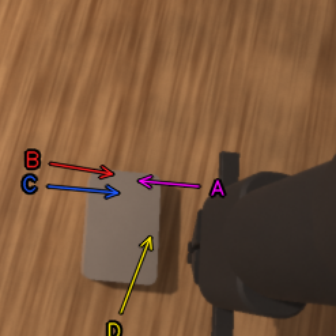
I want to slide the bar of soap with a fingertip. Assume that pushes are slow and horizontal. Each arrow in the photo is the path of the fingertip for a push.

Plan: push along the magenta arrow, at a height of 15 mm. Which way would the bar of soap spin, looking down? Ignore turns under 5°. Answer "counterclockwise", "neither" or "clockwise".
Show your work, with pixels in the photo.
The push goes from (198, 186) to (139, 180).
In the photo, it goes mostly left.
The center of mass is at (120, 227).
The push's line passes above the center of mass.
Pushing left, above the center of mass, turns it counterclockwise.
Answer: counterclockwise
